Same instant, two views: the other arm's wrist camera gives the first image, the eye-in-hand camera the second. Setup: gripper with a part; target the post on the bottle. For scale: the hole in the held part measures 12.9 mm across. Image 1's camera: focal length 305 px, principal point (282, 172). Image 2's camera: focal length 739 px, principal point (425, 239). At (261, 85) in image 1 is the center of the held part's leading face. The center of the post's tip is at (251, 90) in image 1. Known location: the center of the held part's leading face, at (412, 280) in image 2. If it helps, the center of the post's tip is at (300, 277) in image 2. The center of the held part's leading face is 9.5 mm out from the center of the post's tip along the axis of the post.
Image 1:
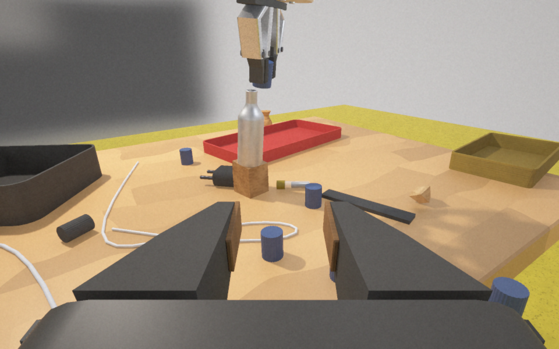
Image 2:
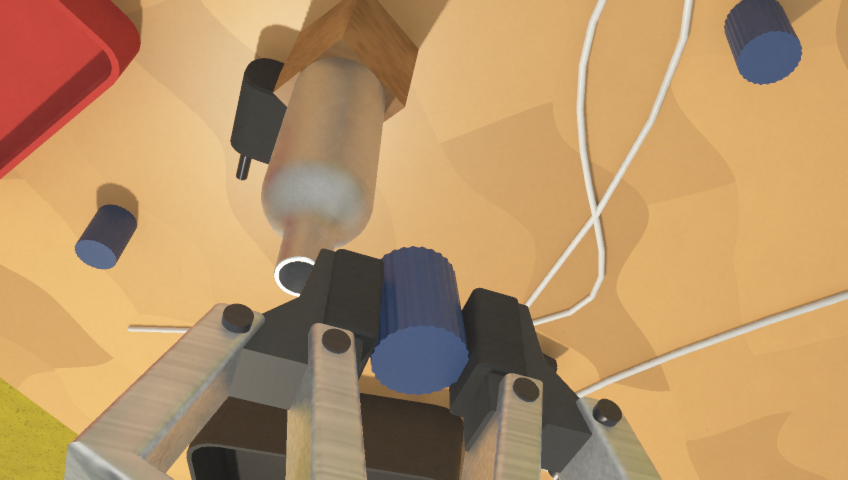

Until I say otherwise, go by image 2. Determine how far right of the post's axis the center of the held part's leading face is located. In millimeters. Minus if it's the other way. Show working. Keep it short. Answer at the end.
Leading end at (412, 280), post at (300, 277)
Gap along the axis ≈ 9.5 mm
Pushed straight on, it lands at (413, 249)
Its miss has a component of 108.0 px right
Scale that way ≈ 4.8 px/mm
Offset = 108.0 / 4.8 = 22.5 mm
Answer: 22.5
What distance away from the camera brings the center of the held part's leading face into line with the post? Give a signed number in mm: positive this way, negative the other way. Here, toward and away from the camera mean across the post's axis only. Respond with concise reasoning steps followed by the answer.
Image 2: leading end at (412, 280), post at (300, 277)
Image 1: leading end at (261, 85), post at (251, 90)
Let g be the gap along the axis, d the offset away from image 2's camera, and s the offset to the right in image 2
s ≈ 22.5 mm
In image 2 it looks -3.8 mm out along the axis: 0.69 g + 0.72 d - 0.07 s = -3.8
In image 1 it looks 4.4 mm out along the axis: 0.98 g + 0.03 d - 0.2 s = 4.4
Solving: g = 9.5 mm, d = -12.1 mm
Answer: 12.1
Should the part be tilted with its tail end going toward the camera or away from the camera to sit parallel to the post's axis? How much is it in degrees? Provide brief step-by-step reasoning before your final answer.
Leading end at (412, 280)
20 mm back along its center line: (419, 354)
If it were straight, that would be at (408, 358)
The difference has a component of 4.3 px toward the camera
At about 3.91 px/mm, that's 4.3 / 3.91 = 1.1 mm
Its tail end leans asin(1.1 / 20) = 3° that way, so its leading end points away from the camera
Answer: away, 3 deg
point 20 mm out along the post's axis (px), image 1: (252, 69)
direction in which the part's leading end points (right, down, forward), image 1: [-0.12, 0.85, 0.52]
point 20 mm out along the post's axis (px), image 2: (285, 348)
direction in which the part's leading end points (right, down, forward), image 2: [-0.08, -0.60, 0.80]
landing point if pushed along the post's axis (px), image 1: (261, 96)
